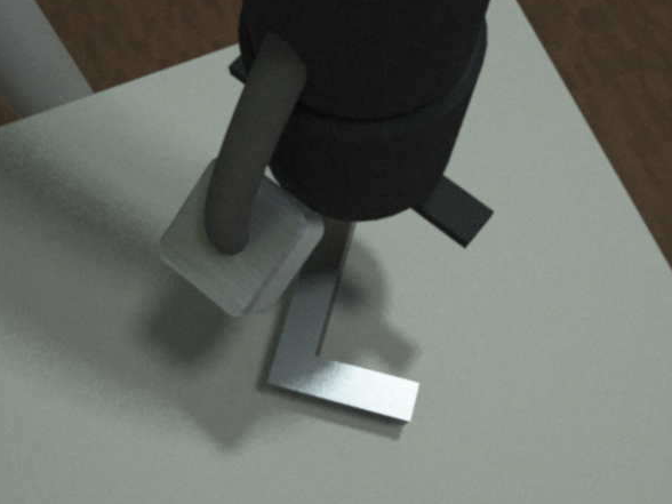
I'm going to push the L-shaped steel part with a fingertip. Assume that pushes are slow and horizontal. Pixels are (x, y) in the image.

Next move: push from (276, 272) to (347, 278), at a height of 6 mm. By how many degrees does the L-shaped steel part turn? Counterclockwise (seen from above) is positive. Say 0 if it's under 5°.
-28
